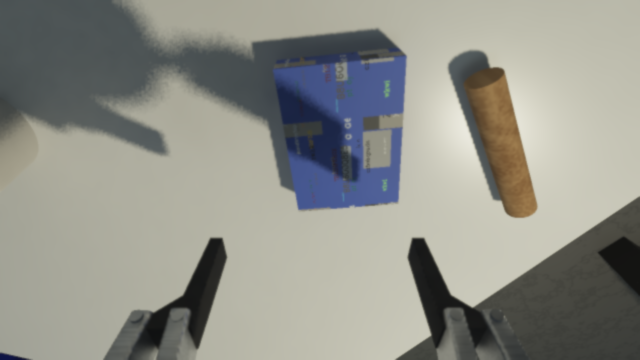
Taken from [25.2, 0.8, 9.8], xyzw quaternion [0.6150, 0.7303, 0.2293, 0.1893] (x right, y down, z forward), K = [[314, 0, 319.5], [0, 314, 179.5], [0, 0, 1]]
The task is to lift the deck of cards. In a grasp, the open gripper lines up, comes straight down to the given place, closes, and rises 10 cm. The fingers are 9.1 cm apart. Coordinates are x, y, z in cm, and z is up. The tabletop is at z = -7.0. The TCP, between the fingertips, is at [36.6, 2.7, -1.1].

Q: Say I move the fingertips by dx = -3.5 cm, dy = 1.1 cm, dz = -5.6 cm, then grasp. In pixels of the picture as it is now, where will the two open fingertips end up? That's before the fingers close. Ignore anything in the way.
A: [267, 135] and [423, 136]

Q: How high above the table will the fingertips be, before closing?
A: 0.3 cm

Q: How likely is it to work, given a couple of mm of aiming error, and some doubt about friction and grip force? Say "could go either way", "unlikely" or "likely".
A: likely

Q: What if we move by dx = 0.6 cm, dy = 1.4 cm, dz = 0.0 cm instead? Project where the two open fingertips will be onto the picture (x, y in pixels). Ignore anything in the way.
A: [252, 258] and [431, 258]

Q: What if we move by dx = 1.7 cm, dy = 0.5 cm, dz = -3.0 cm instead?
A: [246, 231] and [396, 231]

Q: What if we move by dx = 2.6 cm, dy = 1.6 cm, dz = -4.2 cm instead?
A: [265, 229] and [404, 229]

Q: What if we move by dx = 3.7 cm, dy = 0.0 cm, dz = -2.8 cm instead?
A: [235, 255] and [379, 255]

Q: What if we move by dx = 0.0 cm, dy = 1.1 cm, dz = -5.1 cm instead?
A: [263, 189] and [406, 189]

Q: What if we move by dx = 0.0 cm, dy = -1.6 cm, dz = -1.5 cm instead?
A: [201, 223] and [373, 223]

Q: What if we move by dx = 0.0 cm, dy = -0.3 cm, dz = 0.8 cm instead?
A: [214, 259] and [407, 259]
